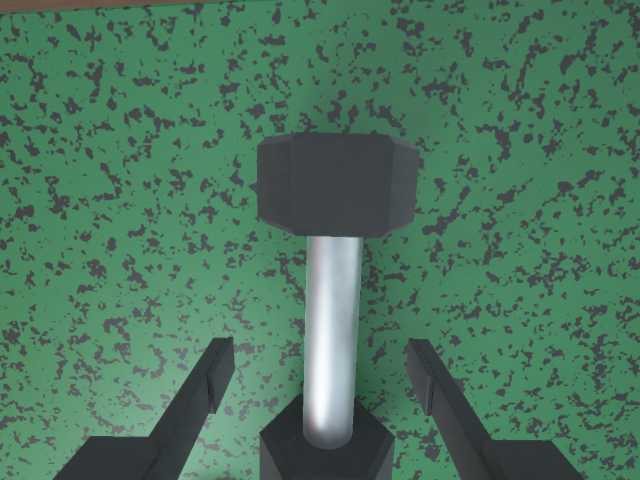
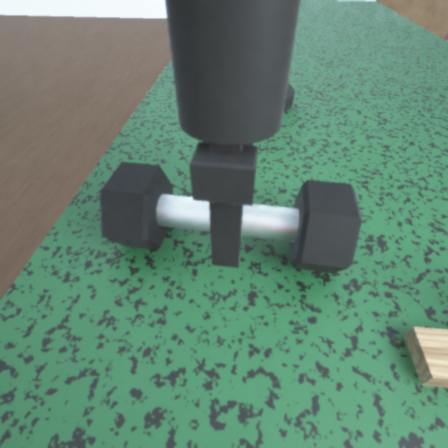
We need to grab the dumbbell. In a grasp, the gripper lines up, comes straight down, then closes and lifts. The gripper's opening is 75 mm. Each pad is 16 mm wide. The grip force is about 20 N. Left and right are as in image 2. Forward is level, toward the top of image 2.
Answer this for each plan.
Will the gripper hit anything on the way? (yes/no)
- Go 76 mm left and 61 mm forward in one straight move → yes
